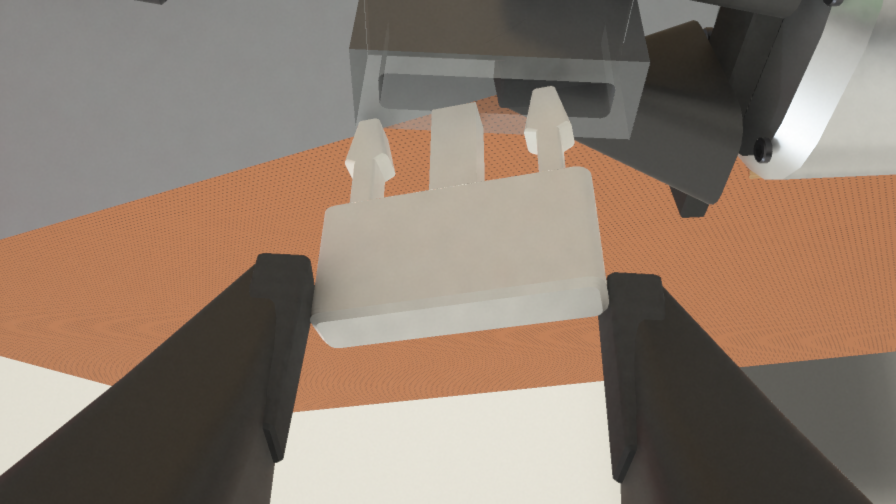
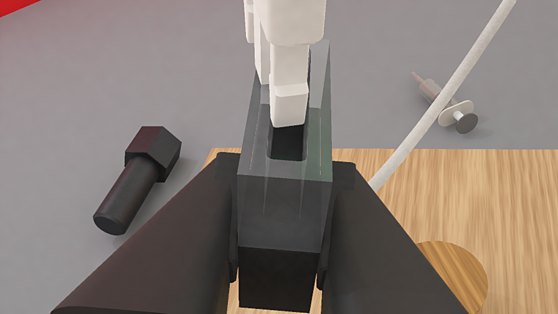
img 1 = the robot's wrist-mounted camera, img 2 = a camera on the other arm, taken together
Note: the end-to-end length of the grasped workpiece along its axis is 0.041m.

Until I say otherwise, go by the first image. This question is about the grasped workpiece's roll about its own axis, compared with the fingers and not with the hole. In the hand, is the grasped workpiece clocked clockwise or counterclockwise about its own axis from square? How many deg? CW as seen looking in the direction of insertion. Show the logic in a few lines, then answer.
Across its leading end, its midline runs from [363, 134] to [557, 99]
Square in the fingers, that would run from [358, 114] to [557, 119]
So it's rolled about 15° counterclockwise
Answer: Counterclockwise, 15°

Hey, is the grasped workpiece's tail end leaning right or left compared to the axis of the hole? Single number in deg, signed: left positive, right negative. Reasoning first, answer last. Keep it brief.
Leading end at [457, 117]
30 mm back along its center line: [457, 256]
If it were straight, that would be at [451, 251]
The difference has a component of 5.7 px right
At about 6.8 px/mm, that's 5.7 / 6.8 = 0.8 mm
Its tail end leans asin(0.8 / 30) = 2° that way, so its leading end points left
Answer: -2

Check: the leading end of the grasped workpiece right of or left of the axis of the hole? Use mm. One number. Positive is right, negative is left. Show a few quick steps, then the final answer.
Leading end at [457, 117], hole at [495, 96]
Gap along the axis ≈ 0.6 mm
Pushed straight in, it lands at [458, 115]
Its miss has a component of 37.1 px left
Scale that way ≈ 5.92 px/mm
Offset = 37.1 / 5.92 = 6.3 mm
Answer: -6.3

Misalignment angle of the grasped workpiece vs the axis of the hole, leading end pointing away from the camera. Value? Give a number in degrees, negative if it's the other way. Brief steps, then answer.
If it were straight, the grasped workpiece would be seen about 40° from end-on
It's seen about 42° from end-on
Its tail end leans 42 - 40 = 2° away from the camera, so its leading end points towards the camera
Answer: -2

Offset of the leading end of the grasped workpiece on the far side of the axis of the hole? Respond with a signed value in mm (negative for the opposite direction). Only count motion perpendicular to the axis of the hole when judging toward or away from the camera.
+4.2

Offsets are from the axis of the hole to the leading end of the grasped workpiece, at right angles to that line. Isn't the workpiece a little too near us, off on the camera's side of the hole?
No

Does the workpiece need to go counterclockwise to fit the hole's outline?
No
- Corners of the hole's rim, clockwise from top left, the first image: [377, 72], [617, 83], [608, 118], [379, 108]
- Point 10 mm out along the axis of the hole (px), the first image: [495, 136]
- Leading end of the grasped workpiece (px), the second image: [272, 74]
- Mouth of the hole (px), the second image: [291, 95]
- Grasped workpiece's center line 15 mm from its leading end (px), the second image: [272, 10]
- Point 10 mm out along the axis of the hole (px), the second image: [294, 52]
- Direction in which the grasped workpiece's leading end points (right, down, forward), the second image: [-0.01, 0.71, 0.70]
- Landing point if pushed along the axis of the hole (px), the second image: [272, 77]

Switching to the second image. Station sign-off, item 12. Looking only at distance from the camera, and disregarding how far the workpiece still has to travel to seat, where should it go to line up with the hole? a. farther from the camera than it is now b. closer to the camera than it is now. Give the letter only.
b

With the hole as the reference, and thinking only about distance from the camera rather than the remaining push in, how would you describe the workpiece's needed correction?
Closer to the camera
